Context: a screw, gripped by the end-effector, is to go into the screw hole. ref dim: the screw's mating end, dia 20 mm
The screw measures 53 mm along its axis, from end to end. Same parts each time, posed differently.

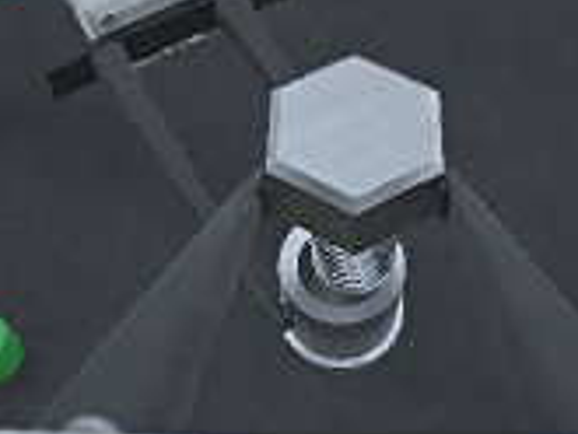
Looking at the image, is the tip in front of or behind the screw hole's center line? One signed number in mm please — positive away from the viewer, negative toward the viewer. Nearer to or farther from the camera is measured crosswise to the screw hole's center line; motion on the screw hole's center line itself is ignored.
1.8

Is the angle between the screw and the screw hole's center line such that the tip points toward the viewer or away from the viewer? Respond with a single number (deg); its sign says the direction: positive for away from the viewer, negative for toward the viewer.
-2

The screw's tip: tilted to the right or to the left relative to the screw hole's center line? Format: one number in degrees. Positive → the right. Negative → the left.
1
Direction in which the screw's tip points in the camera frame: [-0.01, 0.45, 0.90]
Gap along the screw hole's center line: 0.5 mm

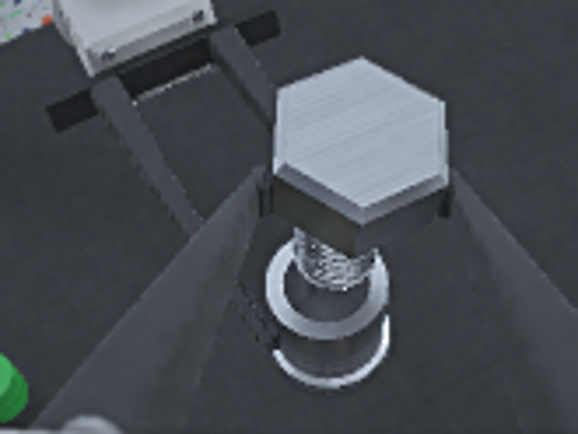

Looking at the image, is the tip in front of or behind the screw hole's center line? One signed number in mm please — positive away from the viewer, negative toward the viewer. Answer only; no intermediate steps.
4.1

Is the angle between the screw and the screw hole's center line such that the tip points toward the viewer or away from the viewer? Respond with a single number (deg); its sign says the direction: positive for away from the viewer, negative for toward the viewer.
5

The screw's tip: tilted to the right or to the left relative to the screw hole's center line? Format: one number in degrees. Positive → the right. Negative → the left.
-6
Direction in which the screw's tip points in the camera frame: [-0.13, 0.40, 0.91]
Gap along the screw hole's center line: 7.6 mm

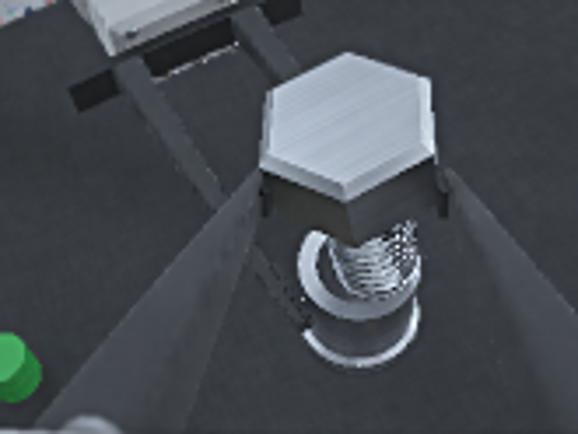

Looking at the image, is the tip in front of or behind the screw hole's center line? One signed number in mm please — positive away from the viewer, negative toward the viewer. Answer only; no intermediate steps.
-3.4

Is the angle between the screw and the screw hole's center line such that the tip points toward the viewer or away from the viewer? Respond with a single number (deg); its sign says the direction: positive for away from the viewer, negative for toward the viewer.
-4

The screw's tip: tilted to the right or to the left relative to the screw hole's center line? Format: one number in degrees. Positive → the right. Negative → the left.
8
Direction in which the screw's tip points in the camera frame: [0.13, 0.51, 0.85]
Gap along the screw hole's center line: 6.9 mm

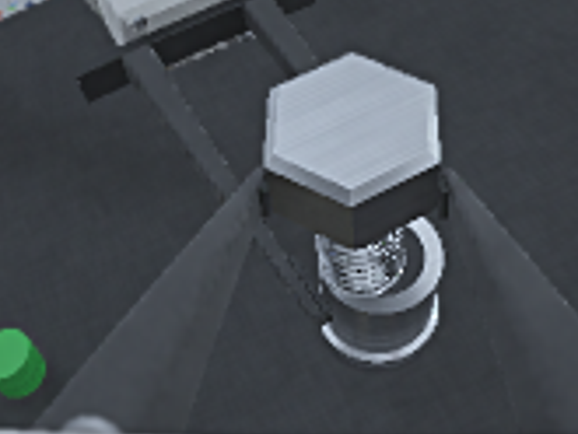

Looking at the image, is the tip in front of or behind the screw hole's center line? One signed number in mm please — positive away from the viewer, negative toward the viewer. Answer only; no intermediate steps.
-2.1

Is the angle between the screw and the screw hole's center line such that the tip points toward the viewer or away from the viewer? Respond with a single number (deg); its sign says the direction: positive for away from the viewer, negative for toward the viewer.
-2

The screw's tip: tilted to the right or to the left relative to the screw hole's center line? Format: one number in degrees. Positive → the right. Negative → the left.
3
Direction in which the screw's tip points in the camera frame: [0.04, 0.49, 0.87]
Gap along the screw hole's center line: 0.8 mm

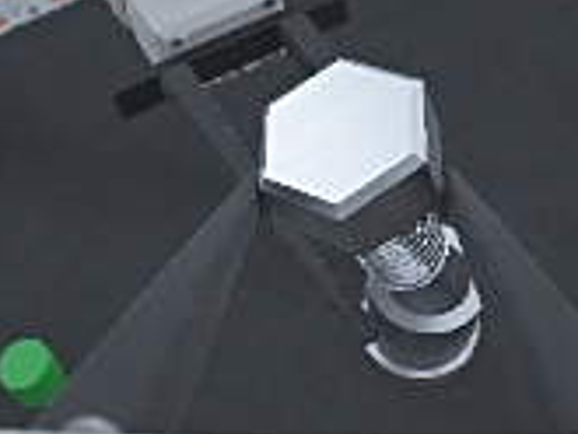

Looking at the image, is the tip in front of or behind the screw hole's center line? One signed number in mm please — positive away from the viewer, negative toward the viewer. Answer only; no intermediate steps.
0.9

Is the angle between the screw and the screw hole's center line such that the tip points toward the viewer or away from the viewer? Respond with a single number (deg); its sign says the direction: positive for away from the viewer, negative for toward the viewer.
4

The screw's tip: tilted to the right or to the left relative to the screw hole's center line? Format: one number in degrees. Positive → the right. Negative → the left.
17
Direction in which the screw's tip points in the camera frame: [0.28, 0.42, 0.86]
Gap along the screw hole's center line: 8.0 mm

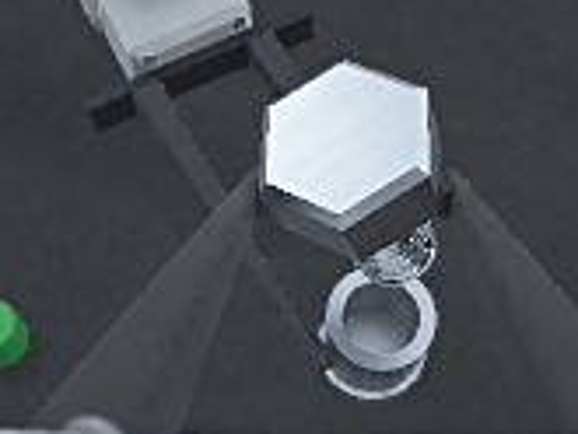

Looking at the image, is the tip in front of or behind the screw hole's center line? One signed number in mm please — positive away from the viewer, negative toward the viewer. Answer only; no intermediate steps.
6.3

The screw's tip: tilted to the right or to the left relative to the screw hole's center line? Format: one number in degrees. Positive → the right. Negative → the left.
16
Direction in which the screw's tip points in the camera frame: [0.22, 0.37, 0.90]

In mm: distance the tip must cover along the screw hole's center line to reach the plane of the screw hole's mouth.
Can't tell exactly at this size: probably 26 to 50 mm. A closer look would settle it.

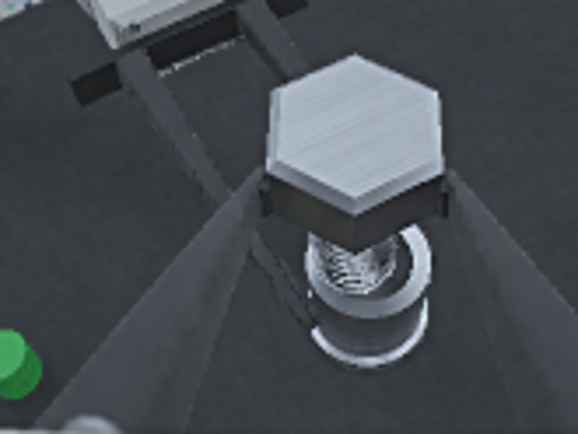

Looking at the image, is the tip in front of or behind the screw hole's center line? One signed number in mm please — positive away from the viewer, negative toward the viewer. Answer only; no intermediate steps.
-0.2

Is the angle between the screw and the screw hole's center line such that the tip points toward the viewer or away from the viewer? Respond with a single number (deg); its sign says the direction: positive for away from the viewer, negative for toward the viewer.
0

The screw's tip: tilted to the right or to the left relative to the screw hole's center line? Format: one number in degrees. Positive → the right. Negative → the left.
0
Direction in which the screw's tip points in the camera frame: [-0.01, 0.45, 0.90]
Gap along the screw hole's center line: 1.8 mm

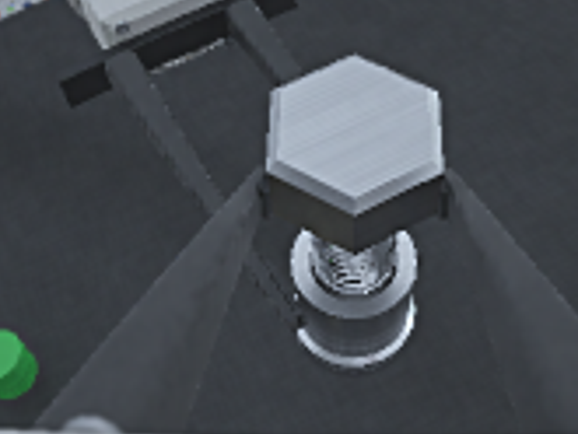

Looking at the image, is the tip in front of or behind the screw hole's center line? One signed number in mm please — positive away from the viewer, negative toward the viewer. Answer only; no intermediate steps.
0.0

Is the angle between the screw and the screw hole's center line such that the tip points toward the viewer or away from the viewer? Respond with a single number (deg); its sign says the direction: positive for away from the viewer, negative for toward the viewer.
0

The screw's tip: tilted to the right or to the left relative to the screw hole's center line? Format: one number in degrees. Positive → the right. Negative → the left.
0
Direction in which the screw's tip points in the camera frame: [-0.01, 0.45, 0.90]
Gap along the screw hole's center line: 1.8 mm
